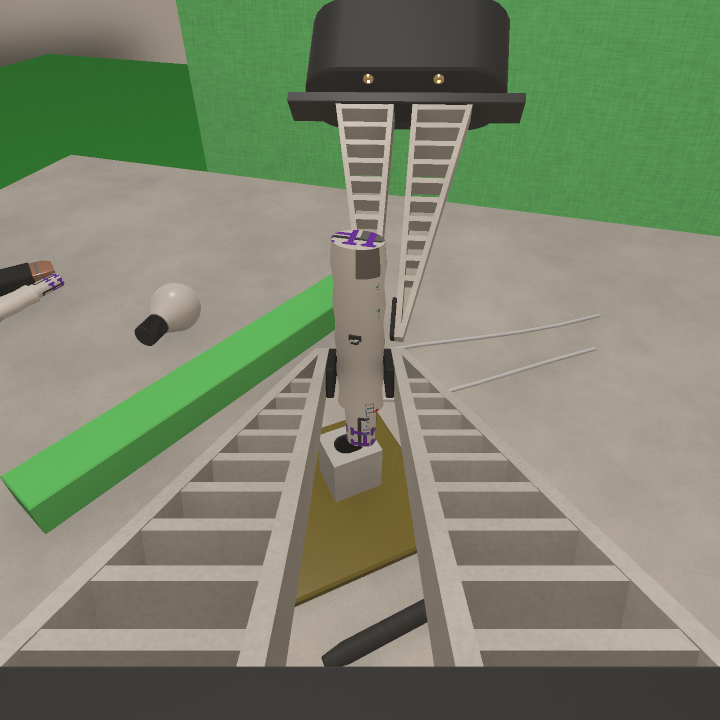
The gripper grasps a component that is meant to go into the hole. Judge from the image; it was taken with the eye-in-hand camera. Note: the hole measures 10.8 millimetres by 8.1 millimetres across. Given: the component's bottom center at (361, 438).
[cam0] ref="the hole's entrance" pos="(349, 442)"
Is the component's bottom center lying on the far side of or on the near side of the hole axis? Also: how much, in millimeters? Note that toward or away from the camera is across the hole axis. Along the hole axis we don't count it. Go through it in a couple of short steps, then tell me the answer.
Bottom at (361, 438), hole at (349, 442)
Gap along the axis ≈ 14.9 mm
Pushed straight in, it lands at (361, 466)
Its miss has a component of 23.9 px to the near side
Scale that way ≈ 2.17 px/mm
Offset = 23.9 / 2.17 = 11.0 mm
Answer: 11.0 mm to the near side
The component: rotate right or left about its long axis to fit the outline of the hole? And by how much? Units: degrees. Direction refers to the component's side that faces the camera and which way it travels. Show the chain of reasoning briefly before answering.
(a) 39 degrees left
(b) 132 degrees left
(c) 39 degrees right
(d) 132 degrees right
Across its bottom, its midline runs from (347, 435) to (374, 440)
Matched to the hole, that would run from (348, 443) to (373, 433)
So it's rolled about 39° left
Answer: c
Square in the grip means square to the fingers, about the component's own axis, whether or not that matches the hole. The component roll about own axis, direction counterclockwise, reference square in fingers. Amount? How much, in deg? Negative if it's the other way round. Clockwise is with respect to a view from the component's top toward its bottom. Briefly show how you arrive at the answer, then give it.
Across its bottom, its midline runs from (347, 435) to (374, 440)
Square in the fingers, that would run from (347, 438) to (375, 438)
So it's rolled about 14° clockwise
Answer: -14
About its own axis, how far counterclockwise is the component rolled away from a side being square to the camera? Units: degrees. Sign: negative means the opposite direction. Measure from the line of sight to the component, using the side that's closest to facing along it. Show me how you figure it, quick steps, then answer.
Across its bottom, its midline runs from (347, 435) to (374, 440)
Square to the camera, that would run from (347, 438) to (375, 438)
So it's rolled about 14° clockwise
Answer: -14
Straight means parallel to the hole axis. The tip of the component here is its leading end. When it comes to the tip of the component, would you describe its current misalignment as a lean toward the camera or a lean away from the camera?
Away
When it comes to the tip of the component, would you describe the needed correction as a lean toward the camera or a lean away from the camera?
Toward
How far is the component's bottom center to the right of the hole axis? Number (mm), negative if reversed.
4.1
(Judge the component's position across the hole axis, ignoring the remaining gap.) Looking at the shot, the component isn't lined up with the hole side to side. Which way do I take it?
Left
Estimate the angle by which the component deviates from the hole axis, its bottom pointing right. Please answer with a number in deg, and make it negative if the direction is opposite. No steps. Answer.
1
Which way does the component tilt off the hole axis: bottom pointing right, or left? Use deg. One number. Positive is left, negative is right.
-1
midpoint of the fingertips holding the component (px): (360, 361)
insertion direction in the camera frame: [0.00, 0.76, 0.65]
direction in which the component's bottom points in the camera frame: [0.01, 0.74, 0.67]
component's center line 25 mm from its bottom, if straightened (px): (361, 383)
